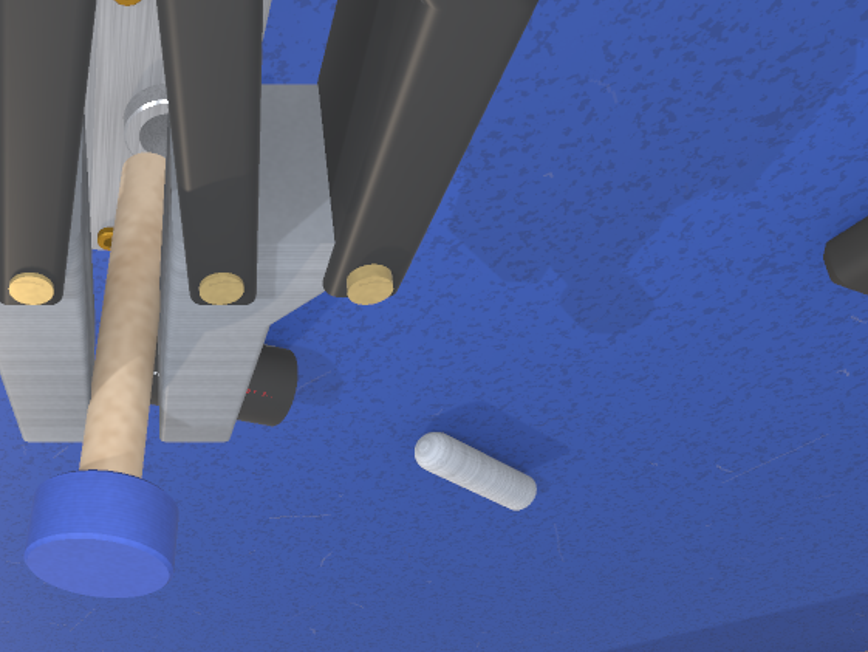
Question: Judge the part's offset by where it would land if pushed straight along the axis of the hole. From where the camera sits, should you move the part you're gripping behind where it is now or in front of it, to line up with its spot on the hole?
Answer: Behind
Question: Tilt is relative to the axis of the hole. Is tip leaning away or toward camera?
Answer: away
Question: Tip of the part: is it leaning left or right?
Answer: Right.
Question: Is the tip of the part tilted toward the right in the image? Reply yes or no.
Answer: yes
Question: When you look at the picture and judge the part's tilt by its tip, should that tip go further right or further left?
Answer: The tip should go further left.
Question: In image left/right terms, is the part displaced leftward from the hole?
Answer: Yes
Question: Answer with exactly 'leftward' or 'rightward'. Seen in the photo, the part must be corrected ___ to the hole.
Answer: rightward
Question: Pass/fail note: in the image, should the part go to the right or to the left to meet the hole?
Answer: To the right
